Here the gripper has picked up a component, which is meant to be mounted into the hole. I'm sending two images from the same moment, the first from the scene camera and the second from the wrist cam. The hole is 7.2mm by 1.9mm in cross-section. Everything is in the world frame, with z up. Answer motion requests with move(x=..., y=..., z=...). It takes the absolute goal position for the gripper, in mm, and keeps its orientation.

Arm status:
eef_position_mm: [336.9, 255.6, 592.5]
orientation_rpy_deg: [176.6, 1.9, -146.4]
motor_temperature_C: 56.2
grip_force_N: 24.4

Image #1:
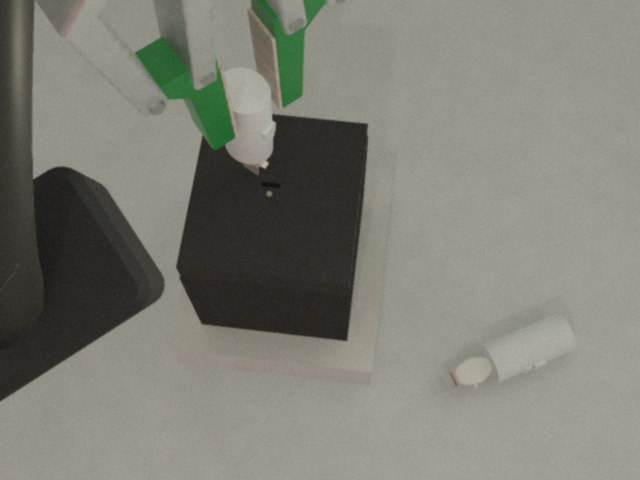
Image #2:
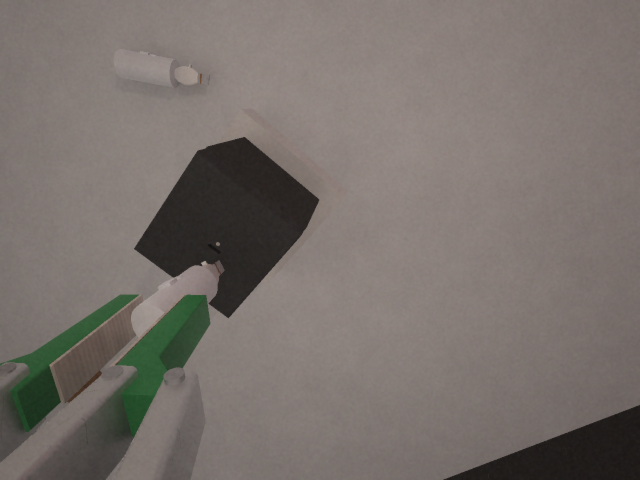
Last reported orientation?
[176.6, 1.9, -146.4]

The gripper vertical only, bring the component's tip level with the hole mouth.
move(x=336.9, y=255.6, z=592.1)

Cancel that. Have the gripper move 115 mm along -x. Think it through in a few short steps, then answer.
Now at [336.9, 255.6, 592.5]
Move by [-115.0, 0.0, 0.0]
x: 336.9 - 115.0 = 221.9
y: 255.6 + 0.0 = 255.6
z: 592.5 + 0.0 = 592.5
So: move(x=221.9, y=255.6, z=592.5)
